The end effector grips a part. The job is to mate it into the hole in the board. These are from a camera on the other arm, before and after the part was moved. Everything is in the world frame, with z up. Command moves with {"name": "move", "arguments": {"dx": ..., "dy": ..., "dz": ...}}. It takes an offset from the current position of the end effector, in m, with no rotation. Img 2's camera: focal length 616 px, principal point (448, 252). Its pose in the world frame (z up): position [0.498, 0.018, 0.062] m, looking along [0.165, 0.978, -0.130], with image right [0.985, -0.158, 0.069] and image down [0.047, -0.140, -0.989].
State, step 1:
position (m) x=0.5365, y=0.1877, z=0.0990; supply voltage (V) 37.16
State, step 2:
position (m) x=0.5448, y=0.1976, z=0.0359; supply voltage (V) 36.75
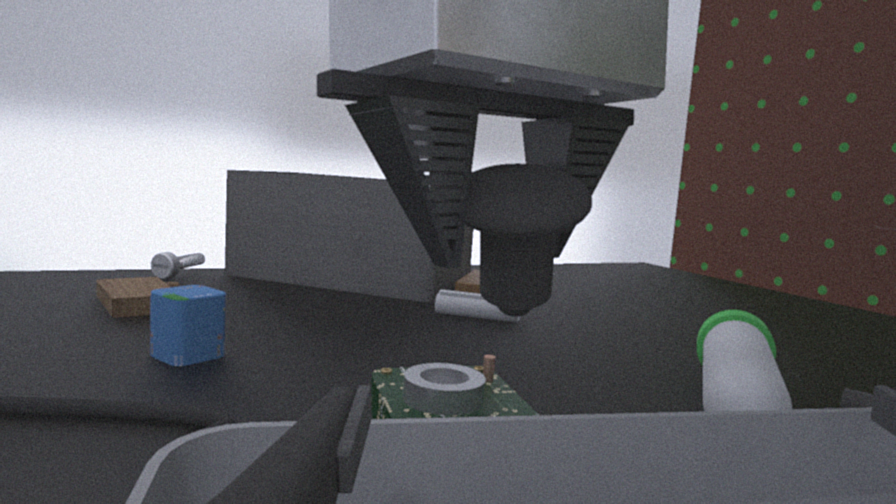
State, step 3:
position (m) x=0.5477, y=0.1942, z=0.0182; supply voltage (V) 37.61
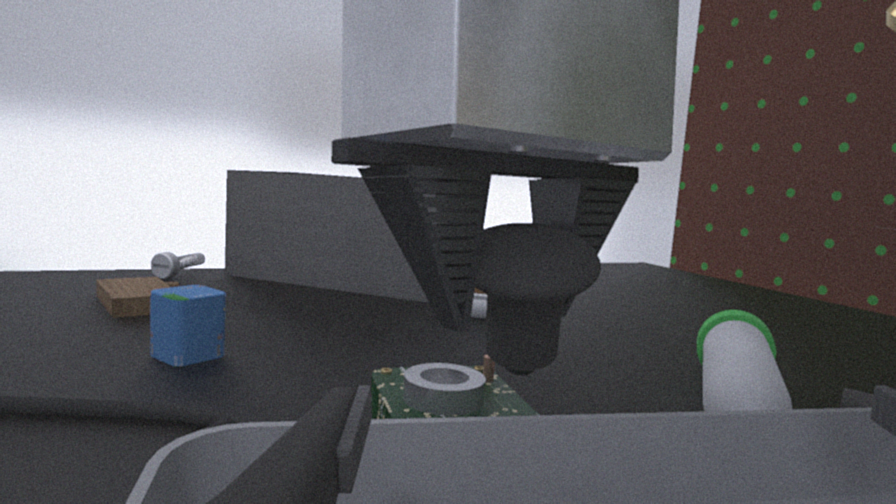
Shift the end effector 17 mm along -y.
{"name": "move", "arguments": {"dx": 0.0000, "dy": -0.0170, "dz": 0.0000}}
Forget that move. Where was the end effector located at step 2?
x=0.5448, y=0.1976, z=0.0359
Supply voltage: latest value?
37.61 V
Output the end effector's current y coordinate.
0.1942
